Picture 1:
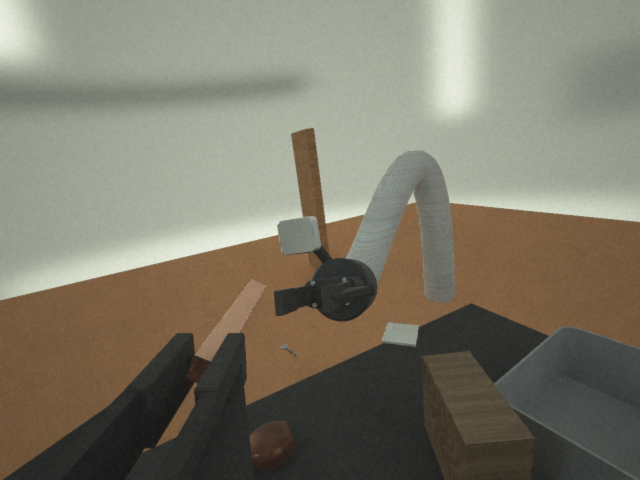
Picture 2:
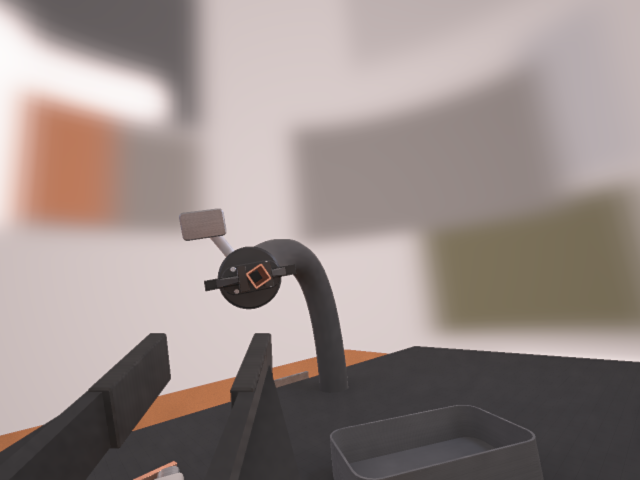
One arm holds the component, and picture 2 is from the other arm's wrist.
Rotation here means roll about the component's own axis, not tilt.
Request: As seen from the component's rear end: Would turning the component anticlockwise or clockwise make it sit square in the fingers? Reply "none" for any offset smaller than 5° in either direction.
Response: Anticlockwise
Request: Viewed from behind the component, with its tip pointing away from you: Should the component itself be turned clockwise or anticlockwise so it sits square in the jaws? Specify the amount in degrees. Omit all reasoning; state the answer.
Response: Anticlockwise, 24°
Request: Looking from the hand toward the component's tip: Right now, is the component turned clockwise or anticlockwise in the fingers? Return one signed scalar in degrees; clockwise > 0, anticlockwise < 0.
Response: +24
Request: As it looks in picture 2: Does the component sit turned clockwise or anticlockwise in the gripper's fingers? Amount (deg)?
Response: Anticlockwise, 24°
